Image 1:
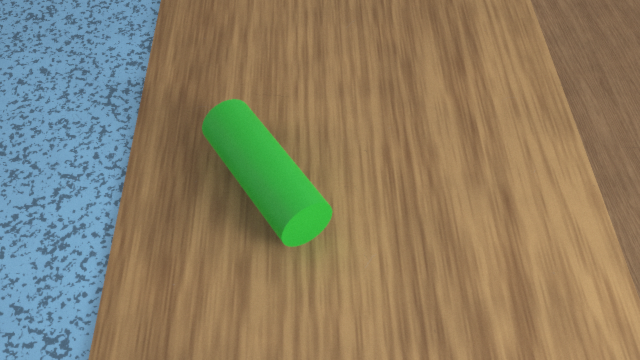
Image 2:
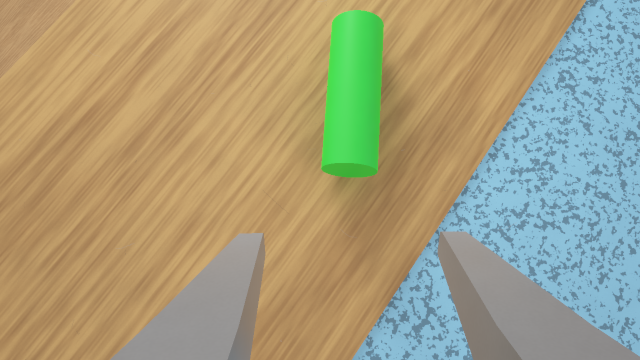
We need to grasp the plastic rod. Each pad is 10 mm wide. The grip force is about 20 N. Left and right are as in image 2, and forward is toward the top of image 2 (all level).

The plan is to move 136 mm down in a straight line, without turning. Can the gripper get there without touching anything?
No.
